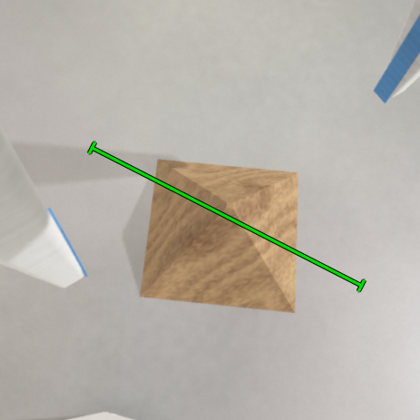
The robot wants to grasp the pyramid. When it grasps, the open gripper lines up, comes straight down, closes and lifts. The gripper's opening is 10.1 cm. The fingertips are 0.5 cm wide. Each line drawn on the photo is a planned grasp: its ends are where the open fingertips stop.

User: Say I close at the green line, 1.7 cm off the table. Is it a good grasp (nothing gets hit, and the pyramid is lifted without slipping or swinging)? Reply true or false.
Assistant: false
